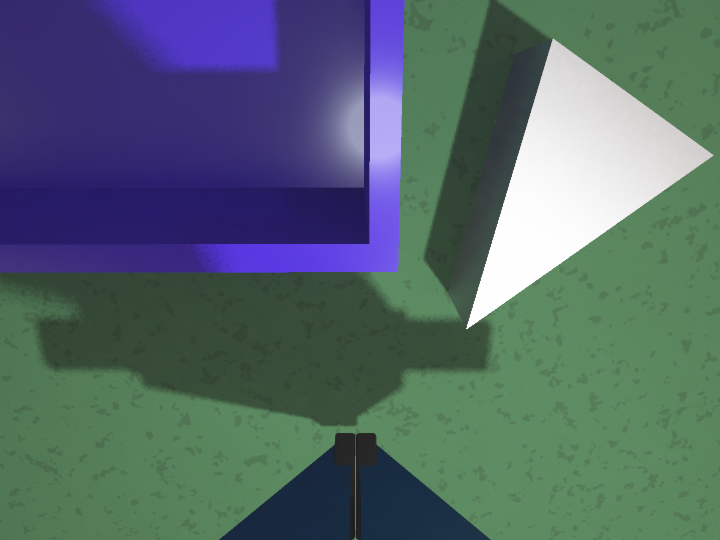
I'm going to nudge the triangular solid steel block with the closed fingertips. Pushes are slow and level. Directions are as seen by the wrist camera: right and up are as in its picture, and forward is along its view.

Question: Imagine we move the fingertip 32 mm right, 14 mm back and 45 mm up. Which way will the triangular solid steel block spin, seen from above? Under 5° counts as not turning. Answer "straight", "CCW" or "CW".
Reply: straight

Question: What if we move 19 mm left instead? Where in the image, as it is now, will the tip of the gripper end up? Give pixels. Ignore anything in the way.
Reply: (283, 453)

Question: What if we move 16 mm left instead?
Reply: (292, 453)

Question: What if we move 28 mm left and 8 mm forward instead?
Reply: (253, 442)
